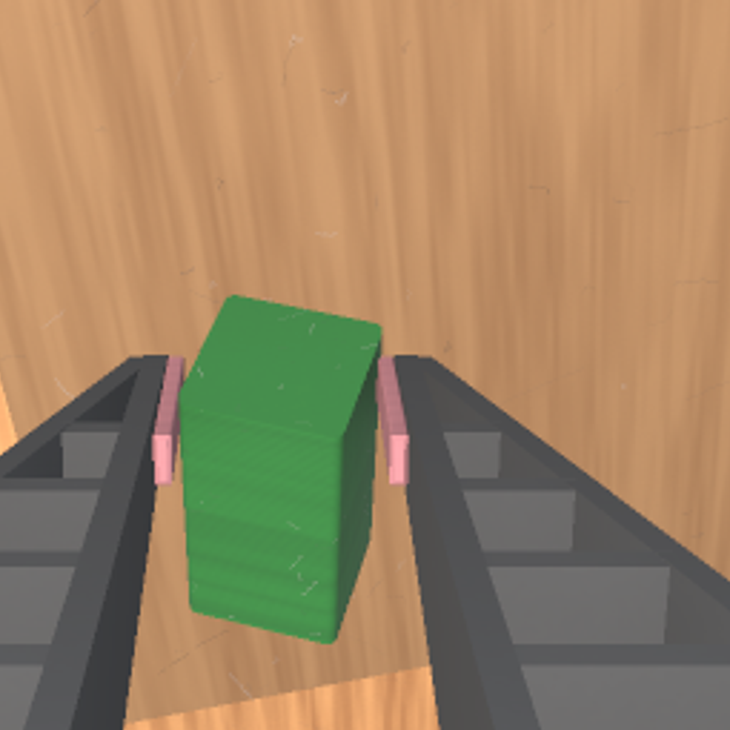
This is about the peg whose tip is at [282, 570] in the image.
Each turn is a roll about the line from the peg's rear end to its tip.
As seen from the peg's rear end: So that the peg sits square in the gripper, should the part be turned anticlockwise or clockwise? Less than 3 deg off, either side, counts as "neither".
Anticlockwise
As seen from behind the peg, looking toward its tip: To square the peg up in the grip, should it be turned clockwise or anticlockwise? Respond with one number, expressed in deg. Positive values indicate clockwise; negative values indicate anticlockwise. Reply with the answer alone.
-16.9
